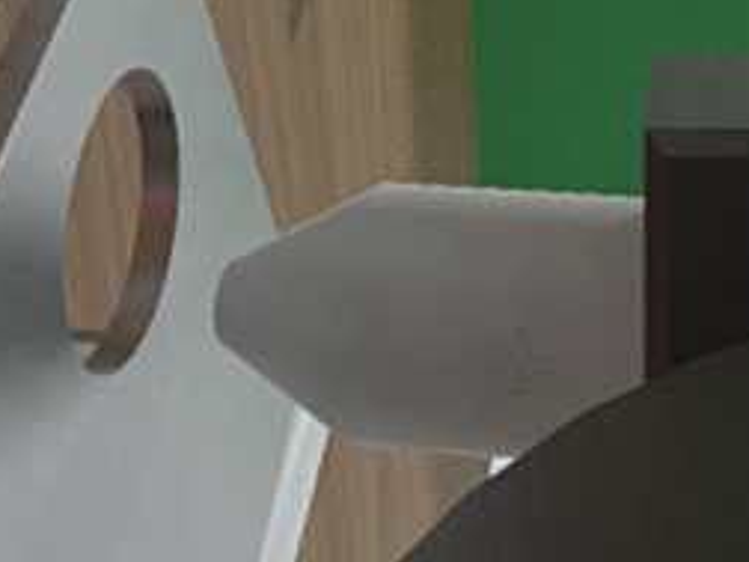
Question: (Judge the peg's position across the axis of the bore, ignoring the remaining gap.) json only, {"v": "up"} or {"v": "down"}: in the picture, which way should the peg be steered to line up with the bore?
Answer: {"v": "up"}

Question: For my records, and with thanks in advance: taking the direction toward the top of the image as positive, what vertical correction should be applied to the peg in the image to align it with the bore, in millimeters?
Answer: +6.6 mm

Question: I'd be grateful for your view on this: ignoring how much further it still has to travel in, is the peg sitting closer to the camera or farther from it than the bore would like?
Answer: farther

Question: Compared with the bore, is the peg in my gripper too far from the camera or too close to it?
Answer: It's too far from the camera.

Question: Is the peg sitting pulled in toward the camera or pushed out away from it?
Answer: Pushed out away from the camera, 16.8 mm.

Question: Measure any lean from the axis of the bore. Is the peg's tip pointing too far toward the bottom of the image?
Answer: No

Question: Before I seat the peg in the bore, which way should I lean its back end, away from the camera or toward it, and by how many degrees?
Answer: Away from the camera, by 7 degrees.
